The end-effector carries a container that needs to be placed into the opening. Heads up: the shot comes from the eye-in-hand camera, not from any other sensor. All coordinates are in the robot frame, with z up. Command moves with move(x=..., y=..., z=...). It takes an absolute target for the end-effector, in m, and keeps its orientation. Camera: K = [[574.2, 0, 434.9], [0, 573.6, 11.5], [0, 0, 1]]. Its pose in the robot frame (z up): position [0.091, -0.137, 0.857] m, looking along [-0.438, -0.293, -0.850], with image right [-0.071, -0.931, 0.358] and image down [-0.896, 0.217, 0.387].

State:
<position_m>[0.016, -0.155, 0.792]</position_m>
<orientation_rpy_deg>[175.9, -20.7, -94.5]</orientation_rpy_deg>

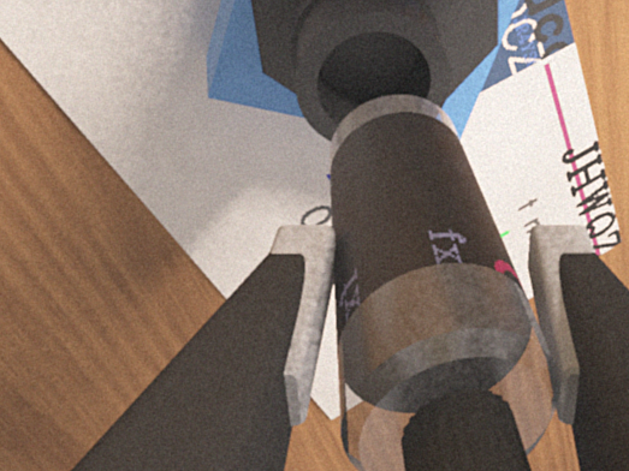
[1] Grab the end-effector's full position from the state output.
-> [0.016, -0.155, 0.792]
